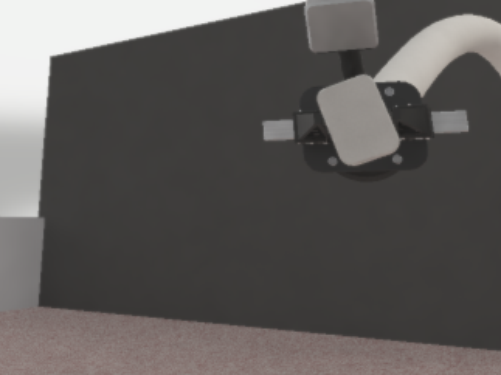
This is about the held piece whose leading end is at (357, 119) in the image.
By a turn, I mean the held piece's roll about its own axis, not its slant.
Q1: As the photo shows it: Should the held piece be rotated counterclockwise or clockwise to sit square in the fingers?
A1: Clockwise
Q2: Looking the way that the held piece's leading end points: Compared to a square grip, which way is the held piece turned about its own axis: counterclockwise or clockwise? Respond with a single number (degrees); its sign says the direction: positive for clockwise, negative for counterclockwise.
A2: +17
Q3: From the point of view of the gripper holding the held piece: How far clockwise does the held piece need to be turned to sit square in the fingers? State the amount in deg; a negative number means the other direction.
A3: -17
